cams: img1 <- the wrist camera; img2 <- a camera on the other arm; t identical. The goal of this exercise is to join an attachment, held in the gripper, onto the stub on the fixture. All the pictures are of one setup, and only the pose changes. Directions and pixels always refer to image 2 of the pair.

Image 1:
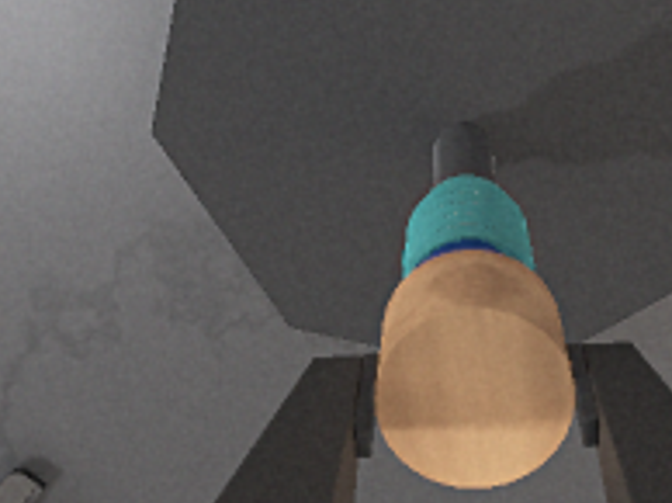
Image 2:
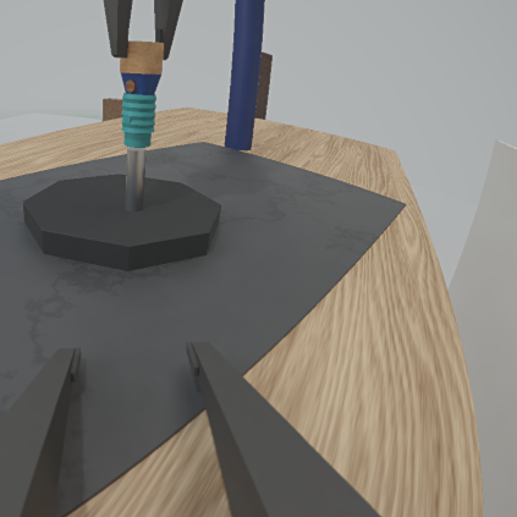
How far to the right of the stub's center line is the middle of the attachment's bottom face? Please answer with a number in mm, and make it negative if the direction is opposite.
0
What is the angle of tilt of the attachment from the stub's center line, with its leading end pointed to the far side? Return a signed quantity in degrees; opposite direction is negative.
0
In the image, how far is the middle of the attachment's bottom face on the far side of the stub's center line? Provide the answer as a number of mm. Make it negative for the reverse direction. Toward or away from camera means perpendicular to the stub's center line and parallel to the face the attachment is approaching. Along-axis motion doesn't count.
0
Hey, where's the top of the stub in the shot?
(137, 149)

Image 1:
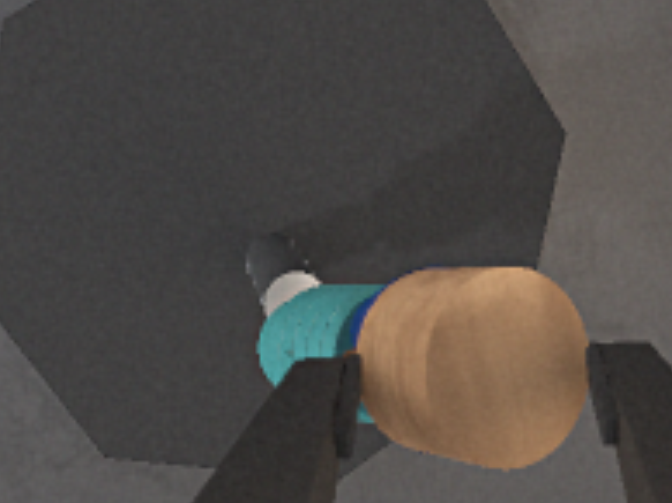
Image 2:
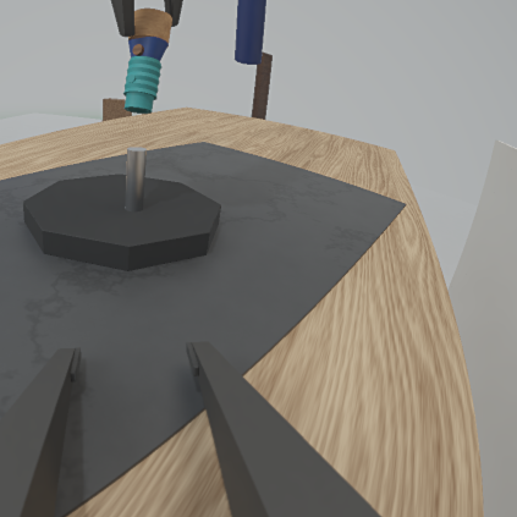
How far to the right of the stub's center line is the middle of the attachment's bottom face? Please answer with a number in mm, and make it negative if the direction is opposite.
-1
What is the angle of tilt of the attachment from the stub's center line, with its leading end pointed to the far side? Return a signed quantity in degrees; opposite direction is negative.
-20
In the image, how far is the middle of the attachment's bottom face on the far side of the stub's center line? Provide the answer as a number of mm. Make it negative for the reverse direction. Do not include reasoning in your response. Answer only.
-2
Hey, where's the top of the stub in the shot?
(137, 149)

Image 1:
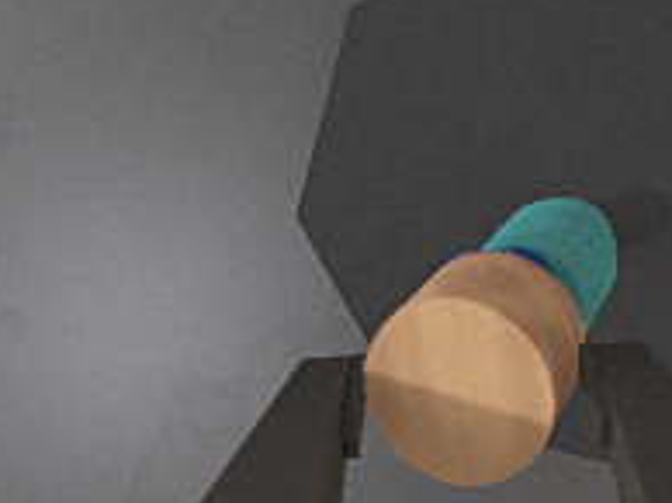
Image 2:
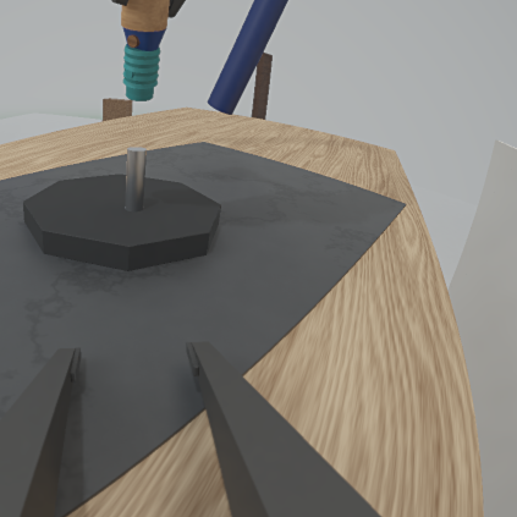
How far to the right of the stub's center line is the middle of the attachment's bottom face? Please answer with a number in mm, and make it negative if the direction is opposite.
0
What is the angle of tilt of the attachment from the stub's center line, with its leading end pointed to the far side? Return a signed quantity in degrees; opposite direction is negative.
+21
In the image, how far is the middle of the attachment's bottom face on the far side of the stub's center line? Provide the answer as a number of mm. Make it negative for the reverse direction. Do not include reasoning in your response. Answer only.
0
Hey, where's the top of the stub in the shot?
(137, 149)
